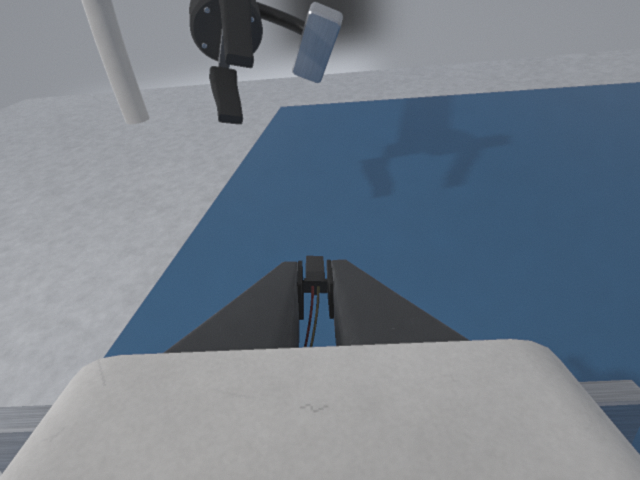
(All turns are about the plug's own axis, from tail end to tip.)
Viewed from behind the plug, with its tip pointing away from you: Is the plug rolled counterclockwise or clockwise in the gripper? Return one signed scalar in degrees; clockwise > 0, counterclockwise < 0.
5
